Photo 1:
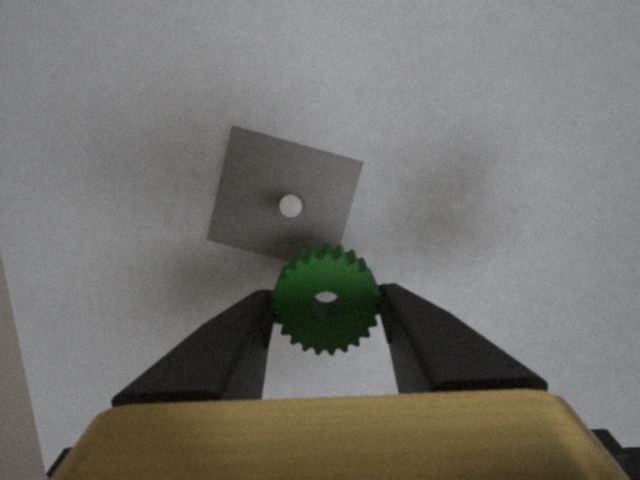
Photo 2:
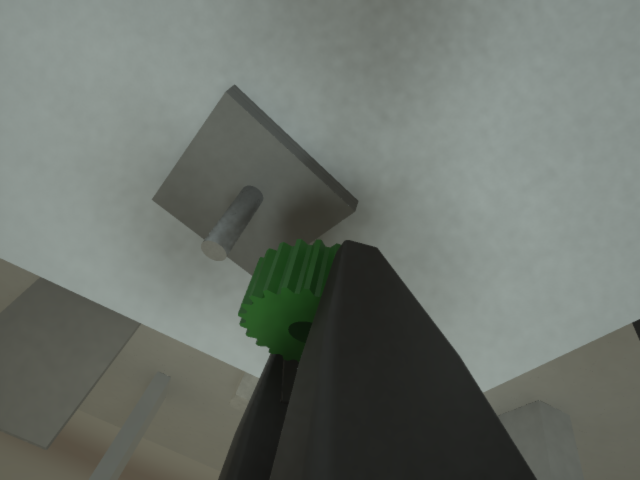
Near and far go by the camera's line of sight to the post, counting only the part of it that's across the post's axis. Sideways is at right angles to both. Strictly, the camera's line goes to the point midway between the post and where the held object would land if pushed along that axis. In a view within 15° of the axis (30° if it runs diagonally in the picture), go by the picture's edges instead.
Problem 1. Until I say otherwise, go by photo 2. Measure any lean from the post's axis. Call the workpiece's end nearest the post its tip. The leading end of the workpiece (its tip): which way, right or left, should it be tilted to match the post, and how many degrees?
Right, 6°

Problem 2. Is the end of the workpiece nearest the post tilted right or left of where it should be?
left

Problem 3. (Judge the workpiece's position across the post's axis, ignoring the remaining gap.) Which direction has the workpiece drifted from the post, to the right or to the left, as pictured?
It has drifted to the right.

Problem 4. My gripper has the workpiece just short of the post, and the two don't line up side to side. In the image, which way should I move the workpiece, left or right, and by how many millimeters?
Left, 33.5 mm
